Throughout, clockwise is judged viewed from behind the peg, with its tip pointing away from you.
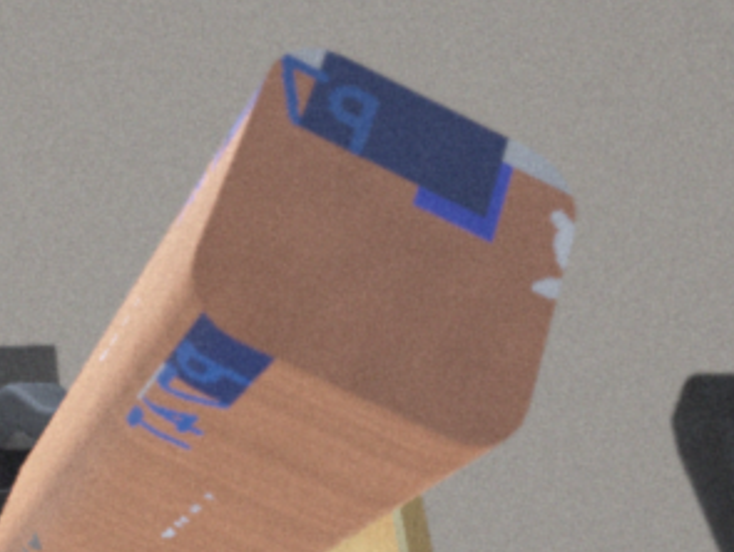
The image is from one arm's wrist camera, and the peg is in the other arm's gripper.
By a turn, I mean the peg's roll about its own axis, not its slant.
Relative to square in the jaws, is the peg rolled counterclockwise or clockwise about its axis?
counterclockwise
